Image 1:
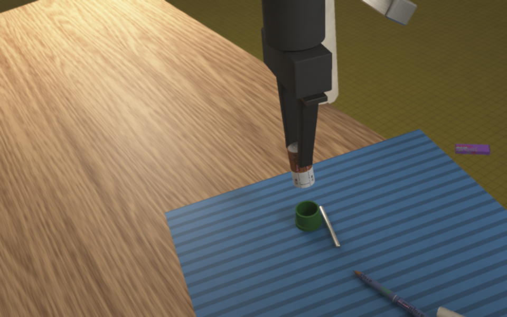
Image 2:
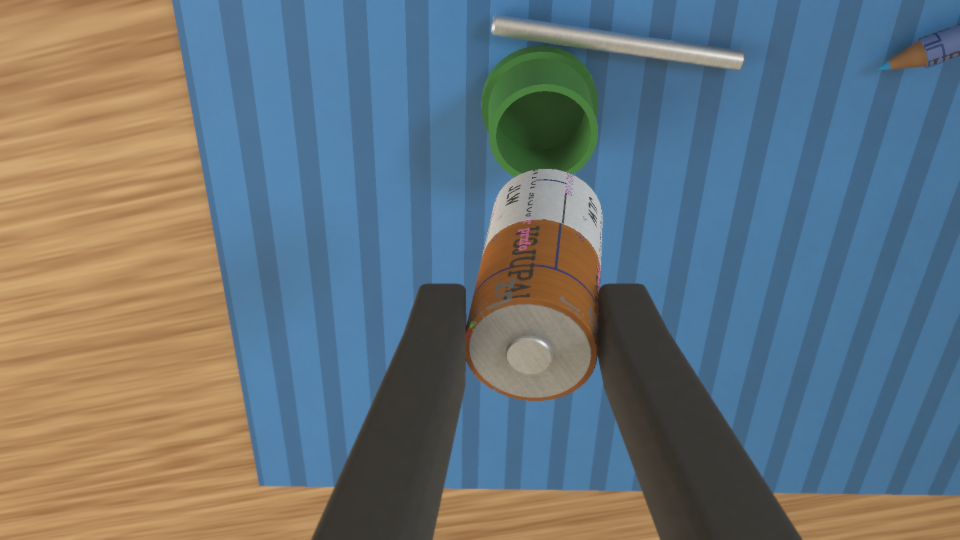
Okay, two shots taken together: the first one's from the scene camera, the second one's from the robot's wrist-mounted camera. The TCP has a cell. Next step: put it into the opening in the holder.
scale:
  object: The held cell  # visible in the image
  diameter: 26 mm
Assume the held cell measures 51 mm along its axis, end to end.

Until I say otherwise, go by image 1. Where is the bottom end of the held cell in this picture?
[304, 182]
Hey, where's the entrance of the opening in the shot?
[307, 208]
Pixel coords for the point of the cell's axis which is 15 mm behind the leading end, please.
[302, 171]
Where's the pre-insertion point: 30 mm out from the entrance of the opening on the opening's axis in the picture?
[305, 191]
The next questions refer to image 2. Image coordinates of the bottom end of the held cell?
[547, 216]
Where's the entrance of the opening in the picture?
[543, 135]
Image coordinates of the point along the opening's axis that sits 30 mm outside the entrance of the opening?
[550, 188]
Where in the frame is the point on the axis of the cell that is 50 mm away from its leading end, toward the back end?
[529, 352]
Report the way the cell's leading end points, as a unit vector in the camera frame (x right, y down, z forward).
[0.13, -0.58, 0.81]
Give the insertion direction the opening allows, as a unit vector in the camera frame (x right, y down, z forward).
[0.00, -0.57, 0.82]
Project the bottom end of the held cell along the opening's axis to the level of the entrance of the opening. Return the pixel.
[537, 135]
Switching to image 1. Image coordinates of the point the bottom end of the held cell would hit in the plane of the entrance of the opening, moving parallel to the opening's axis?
[306, 207]
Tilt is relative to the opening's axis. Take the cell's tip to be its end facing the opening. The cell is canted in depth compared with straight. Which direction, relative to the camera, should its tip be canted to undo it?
Away from the camera
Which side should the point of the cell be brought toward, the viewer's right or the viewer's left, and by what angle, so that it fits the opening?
The viewer's left, 3°
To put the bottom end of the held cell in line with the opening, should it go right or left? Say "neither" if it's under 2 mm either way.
neither
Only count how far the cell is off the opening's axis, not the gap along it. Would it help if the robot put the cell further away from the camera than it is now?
No
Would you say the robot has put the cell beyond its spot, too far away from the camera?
Yes
